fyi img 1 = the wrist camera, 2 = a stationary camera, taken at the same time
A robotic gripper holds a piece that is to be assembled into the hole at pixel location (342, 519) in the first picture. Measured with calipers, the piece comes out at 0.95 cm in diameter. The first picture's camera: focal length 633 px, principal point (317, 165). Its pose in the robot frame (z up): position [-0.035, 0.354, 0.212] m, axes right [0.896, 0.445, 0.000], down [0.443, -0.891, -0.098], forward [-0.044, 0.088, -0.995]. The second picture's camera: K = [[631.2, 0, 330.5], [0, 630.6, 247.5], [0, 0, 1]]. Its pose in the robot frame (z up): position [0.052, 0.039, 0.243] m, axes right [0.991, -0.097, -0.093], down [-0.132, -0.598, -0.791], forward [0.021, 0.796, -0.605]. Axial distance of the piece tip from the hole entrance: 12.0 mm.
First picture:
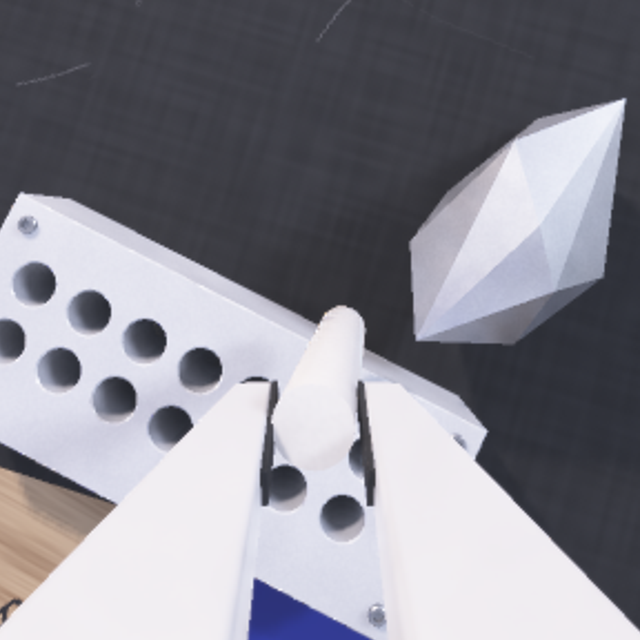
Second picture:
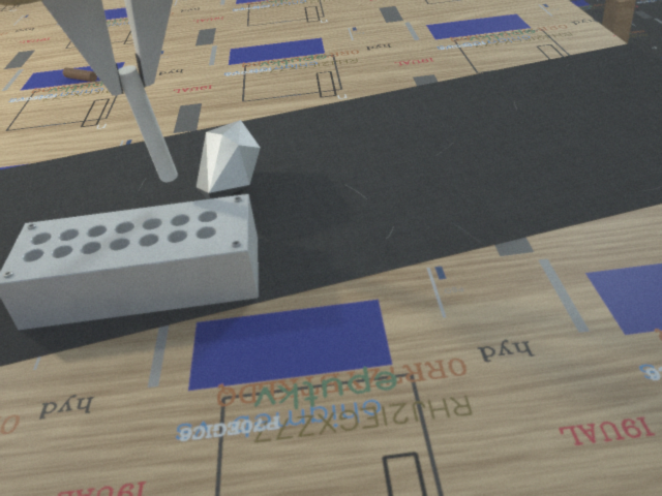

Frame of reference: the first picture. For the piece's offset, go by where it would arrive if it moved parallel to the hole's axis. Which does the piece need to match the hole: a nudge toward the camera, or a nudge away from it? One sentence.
It needs a nudge away from the camera.

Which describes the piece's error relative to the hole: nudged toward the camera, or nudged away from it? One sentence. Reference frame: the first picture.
It's nudged toward the camera.

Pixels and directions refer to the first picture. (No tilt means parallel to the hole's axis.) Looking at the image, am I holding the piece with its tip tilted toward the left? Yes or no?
No

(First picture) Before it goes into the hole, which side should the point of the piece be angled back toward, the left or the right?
It should be angled back toward the left.
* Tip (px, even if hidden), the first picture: (342, 328)
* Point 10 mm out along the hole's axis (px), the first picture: (344, 541)
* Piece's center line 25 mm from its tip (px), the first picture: (334, 355)
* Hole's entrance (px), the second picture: (206, 232)
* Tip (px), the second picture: (169, 177)
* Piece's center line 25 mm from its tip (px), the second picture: (153, 137)
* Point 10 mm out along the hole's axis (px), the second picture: (201, 215)
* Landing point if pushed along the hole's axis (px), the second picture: (174, 196)
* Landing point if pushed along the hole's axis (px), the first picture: (340, 320)
